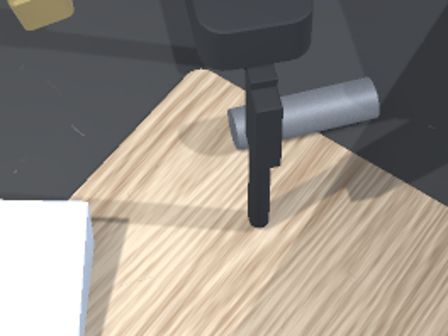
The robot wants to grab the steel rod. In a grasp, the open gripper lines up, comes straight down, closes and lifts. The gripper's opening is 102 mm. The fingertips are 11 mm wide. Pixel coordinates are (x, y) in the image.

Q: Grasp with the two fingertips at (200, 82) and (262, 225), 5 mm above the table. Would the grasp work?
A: No
